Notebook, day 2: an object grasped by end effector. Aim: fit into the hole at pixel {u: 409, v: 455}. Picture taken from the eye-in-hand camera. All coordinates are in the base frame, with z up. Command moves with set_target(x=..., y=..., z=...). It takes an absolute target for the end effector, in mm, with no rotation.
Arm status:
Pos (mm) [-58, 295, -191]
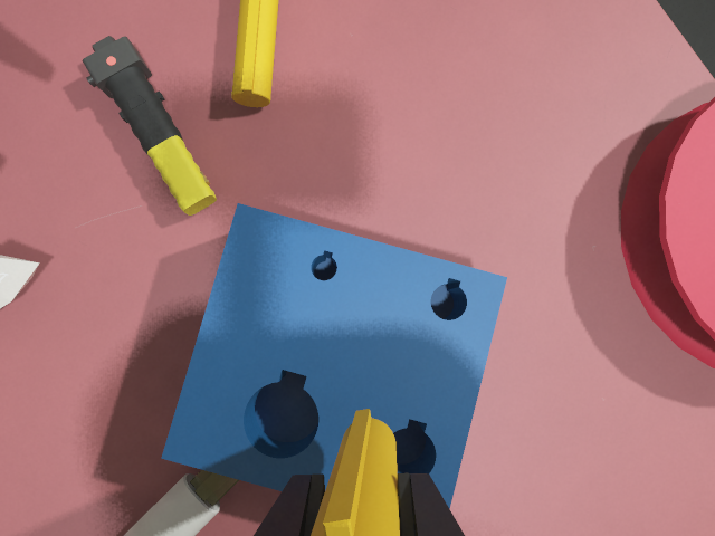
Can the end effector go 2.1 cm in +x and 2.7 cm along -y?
set_target(x=-37, y=268, z=-191)
